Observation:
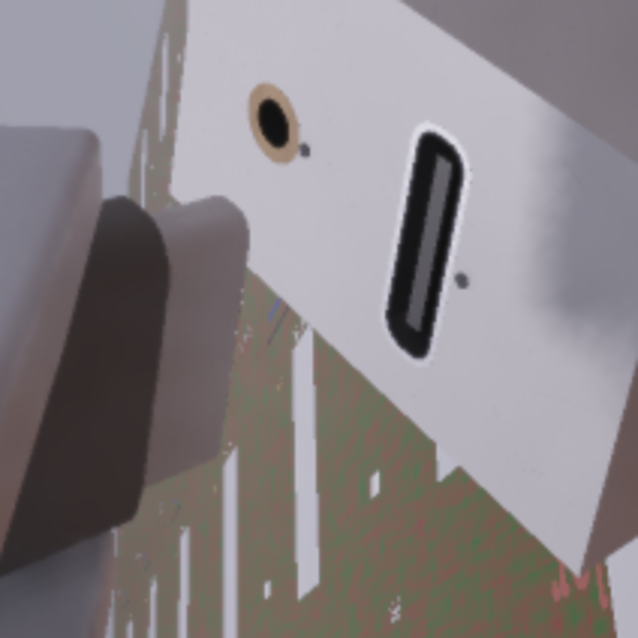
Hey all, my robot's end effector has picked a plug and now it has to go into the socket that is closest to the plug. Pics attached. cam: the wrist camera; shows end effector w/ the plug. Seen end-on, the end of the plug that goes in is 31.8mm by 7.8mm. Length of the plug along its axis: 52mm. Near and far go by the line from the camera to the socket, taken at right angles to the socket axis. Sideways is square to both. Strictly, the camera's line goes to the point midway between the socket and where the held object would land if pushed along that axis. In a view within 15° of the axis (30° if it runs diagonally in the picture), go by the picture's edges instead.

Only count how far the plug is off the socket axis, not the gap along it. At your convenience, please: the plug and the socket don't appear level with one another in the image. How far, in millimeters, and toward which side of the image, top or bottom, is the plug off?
Toward the top, 1.0 mm
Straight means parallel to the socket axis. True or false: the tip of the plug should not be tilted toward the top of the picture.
False
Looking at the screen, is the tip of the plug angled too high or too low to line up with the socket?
Too low
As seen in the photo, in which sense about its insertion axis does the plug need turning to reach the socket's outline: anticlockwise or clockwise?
clockwise
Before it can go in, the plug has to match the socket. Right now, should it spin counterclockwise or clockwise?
clockwise
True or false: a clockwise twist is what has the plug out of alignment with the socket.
False
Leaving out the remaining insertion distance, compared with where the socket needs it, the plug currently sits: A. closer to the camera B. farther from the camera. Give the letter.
A
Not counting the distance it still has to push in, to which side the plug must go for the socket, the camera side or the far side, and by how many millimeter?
To the far side, 1.0 mm.
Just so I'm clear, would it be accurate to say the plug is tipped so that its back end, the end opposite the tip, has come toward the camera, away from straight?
Yes
